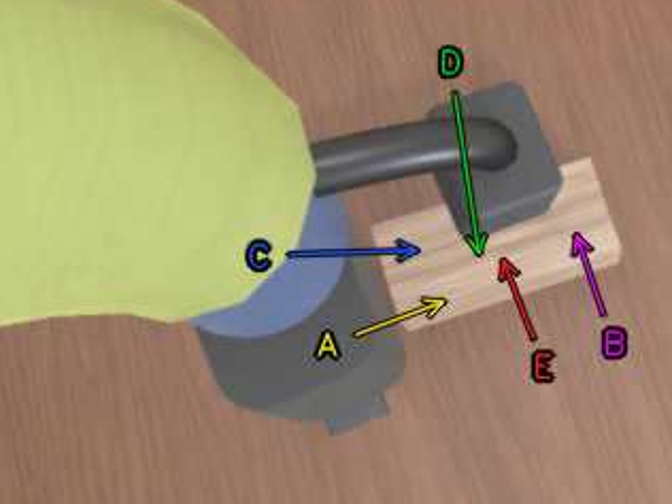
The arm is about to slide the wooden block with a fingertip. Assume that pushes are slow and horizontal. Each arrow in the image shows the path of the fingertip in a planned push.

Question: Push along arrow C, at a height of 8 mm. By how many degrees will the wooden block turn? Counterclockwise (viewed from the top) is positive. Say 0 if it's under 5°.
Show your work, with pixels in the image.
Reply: The push goes from [288, 254] to [416, 250].
In the image, it goes mostly right.
The center of mass is at [498, 245].
The push's line passes through the center of mass.
Pushing right, through the center of mass, slides it with almost no turn.
Answer: 0
